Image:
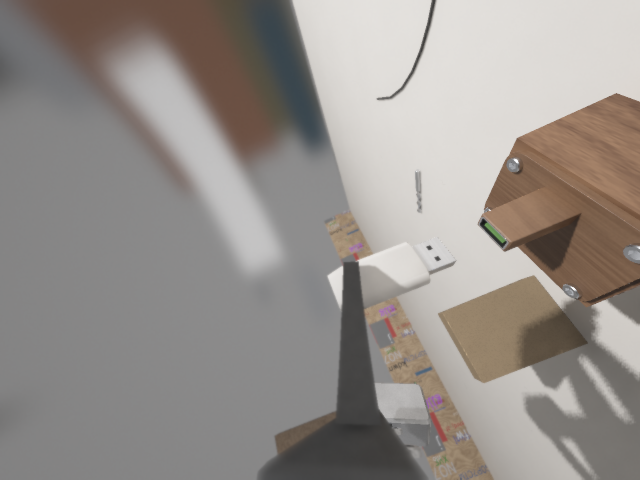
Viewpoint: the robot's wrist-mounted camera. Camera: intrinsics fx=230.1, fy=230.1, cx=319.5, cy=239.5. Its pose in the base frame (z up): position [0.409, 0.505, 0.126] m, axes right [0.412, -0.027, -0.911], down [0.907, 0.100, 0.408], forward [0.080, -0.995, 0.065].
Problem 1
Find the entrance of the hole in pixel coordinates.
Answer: [492, 232]
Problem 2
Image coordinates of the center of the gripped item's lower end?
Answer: [445, 250]
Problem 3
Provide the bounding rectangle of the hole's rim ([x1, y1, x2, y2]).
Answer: [479, 217, 507, 248]
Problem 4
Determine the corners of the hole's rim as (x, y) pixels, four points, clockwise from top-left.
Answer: [482, 217], [507, 241], [502, 248], [479, 224]
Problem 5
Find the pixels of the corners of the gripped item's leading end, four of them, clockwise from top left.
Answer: [437, 236], [457, 260], [453, 265], [434, 242]
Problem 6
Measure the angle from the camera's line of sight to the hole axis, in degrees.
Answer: 60°
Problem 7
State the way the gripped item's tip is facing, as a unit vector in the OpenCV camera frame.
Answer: [0.93, -0.35, 0.04]
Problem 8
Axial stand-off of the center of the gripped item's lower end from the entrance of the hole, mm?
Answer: 19 mm
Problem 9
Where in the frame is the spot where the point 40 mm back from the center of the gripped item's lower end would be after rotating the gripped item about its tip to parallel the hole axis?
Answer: [352, 290]
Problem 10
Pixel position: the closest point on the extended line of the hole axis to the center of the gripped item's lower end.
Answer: [446, 252]
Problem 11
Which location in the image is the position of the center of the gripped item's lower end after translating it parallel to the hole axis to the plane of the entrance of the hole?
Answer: [491, 231]
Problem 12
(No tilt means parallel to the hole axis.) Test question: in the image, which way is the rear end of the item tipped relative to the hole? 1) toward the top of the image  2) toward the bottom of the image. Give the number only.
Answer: 1
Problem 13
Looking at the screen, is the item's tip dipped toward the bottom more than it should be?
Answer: Yes
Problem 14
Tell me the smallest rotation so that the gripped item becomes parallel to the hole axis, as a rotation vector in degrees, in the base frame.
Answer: [6, 4, 0]
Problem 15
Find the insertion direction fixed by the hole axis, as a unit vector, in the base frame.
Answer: [0.00, 0.00, -1.00]
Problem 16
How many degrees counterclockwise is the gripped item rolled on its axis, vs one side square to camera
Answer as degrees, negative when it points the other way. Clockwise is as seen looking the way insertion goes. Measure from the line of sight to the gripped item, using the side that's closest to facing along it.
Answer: 22
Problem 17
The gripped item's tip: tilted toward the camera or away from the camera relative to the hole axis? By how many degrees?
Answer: Away, 7°
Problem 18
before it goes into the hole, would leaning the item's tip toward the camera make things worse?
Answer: no
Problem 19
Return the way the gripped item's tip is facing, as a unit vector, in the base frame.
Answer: [0.07, -0.10, -0.99]
